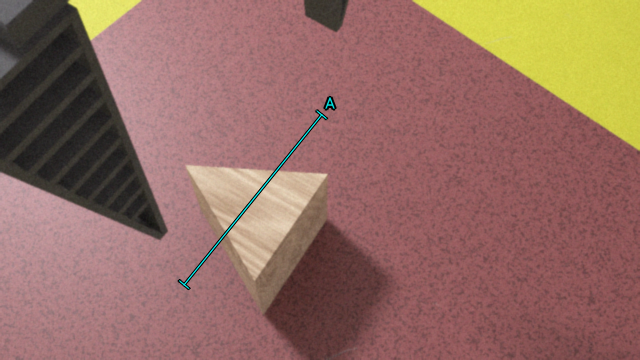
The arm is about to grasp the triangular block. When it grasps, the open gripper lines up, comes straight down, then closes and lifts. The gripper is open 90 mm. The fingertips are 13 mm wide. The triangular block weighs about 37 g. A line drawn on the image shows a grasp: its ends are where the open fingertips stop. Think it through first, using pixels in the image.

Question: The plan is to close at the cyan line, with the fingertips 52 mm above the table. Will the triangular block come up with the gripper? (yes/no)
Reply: Open fingertips: (184, 284) and (321, 114)
Way in: clear.
Between the pads: nothing. They close 7 mm short of it.
Answer: no
